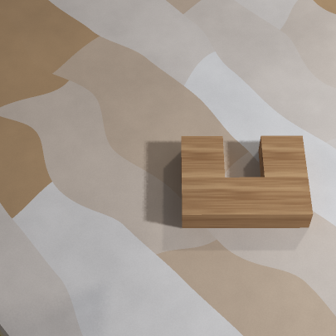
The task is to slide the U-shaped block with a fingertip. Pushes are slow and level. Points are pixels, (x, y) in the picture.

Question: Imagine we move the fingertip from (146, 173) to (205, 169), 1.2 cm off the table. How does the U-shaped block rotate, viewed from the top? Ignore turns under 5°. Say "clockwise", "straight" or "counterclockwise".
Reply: clockwise
